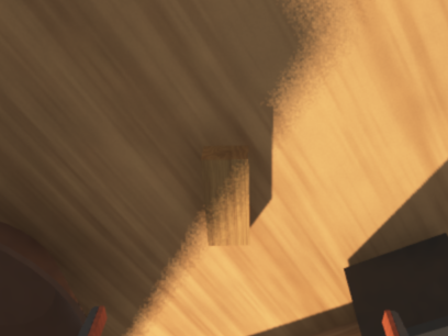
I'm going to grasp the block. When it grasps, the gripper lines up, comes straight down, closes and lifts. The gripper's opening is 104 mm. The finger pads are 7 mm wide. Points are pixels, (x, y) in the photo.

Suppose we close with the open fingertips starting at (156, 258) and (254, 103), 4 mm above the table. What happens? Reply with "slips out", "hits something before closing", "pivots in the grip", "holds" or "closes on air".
slips out
